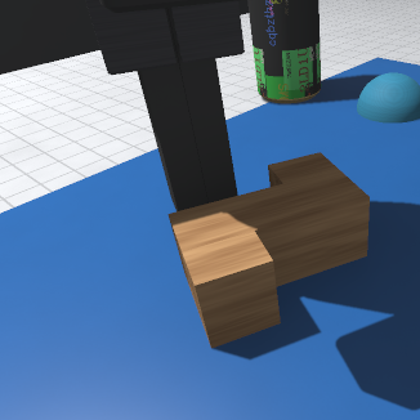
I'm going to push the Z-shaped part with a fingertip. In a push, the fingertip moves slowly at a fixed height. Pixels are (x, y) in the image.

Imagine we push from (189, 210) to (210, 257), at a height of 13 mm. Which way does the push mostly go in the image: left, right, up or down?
down

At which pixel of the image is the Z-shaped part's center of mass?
(273, 236)

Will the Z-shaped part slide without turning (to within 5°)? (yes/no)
no
